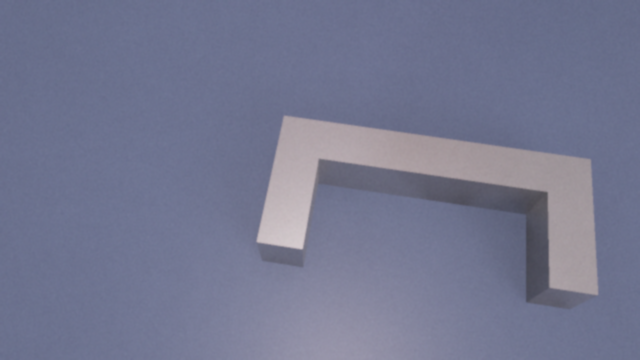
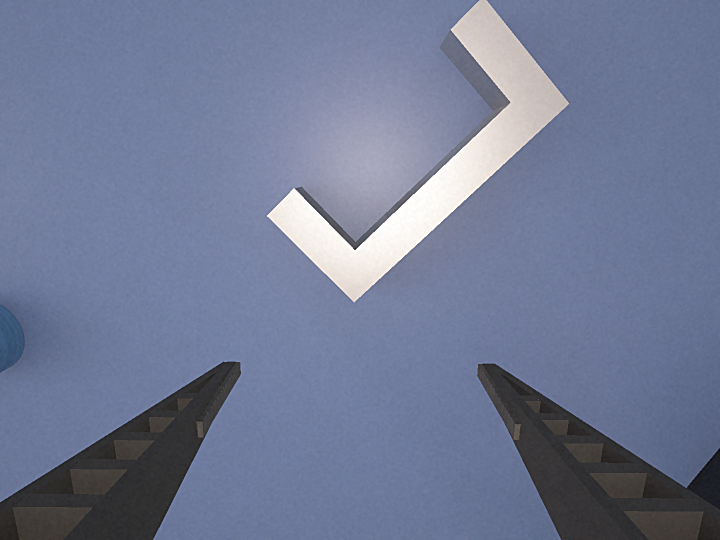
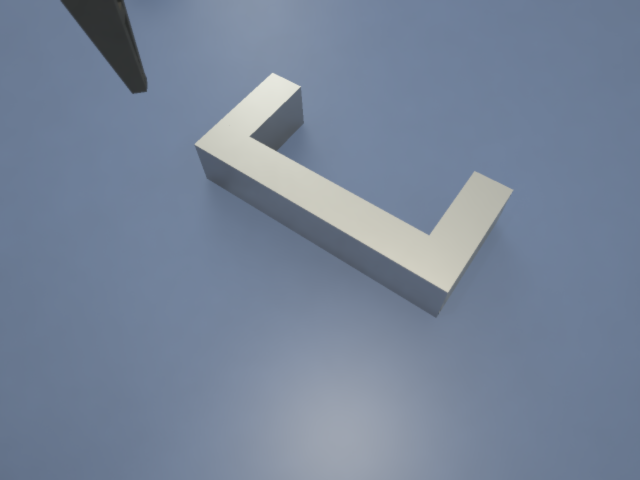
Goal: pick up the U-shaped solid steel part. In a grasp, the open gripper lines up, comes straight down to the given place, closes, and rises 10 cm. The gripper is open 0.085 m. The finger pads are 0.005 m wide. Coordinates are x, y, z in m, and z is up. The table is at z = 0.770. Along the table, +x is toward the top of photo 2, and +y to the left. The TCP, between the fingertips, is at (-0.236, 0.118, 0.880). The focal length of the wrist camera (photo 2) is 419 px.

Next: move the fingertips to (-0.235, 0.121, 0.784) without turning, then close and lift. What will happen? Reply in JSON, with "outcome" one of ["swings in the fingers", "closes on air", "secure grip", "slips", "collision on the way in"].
{"outcome": "slips"}
